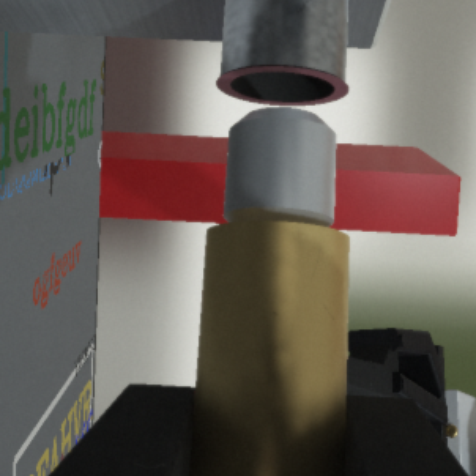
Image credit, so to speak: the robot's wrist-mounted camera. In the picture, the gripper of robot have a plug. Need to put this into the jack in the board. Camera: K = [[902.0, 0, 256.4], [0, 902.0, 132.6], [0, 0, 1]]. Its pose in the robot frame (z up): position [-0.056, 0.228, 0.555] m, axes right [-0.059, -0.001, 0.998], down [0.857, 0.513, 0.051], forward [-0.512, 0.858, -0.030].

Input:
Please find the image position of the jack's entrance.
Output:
(282,87)

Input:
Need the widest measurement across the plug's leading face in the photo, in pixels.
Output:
74

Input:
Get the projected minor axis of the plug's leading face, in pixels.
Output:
23

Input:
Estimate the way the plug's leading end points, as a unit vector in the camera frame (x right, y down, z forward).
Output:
[0.05, -0.95, 0.29]

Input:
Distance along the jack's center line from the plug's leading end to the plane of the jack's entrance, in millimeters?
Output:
6.3 mm

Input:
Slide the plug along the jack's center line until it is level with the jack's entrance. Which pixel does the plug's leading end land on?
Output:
(285,68)

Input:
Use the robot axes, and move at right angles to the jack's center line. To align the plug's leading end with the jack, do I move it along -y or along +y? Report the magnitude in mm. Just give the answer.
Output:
7.5 mm +y

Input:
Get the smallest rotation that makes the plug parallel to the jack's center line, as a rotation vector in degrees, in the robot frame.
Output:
[0, 0, 3]

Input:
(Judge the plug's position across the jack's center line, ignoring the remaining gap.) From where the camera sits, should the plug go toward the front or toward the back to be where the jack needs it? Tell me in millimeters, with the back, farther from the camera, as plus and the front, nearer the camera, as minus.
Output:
+7.9 mm

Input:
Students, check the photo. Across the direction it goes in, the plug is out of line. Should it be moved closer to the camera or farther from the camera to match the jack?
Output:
Farther

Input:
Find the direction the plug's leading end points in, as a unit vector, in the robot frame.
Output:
[-0.97, -0.24, 0.00]
